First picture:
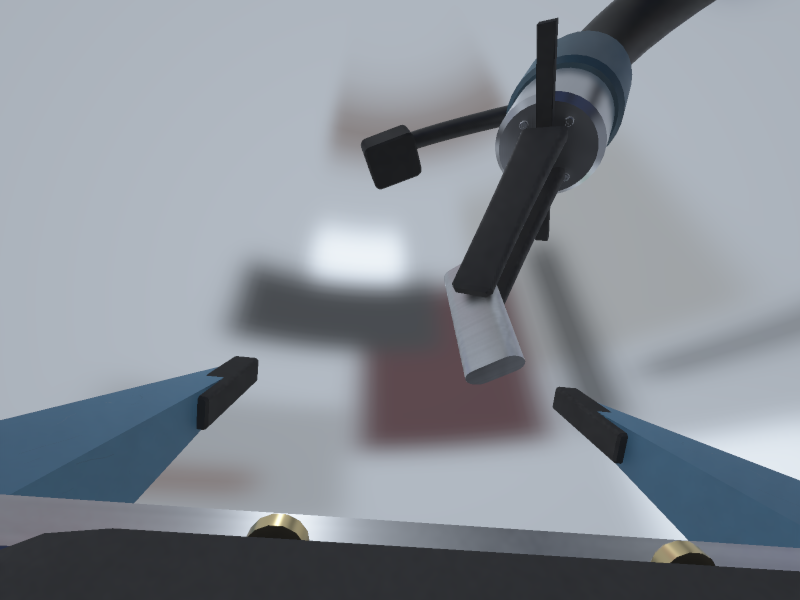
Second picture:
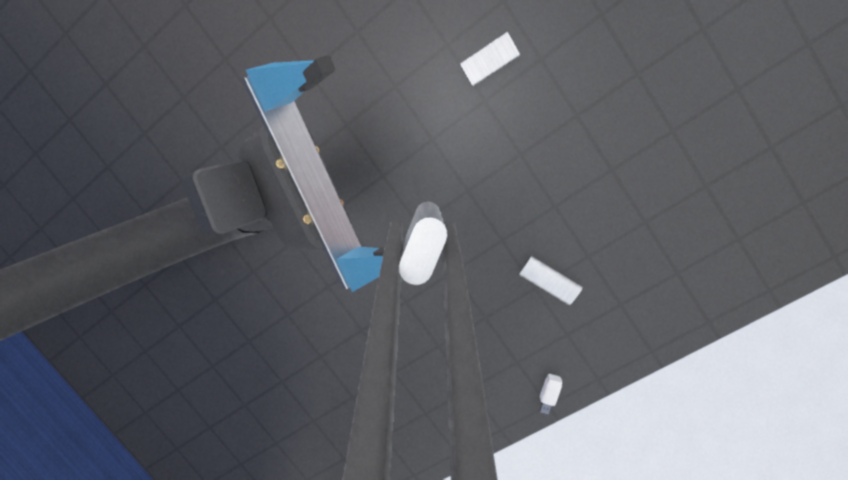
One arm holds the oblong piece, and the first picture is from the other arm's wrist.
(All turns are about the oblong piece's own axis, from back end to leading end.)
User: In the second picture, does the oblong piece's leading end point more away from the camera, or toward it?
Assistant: Away
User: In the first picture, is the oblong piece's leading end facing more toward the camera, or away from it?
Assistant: Toward
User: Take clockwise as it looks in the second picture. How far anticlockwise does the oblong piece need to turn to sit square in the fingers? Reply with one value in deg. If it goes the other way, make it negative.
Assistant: 21
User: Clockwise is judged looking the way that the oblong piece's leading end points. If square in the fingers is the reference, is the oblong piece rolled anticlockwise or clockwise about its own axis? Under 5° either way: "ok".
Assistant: Clockwise
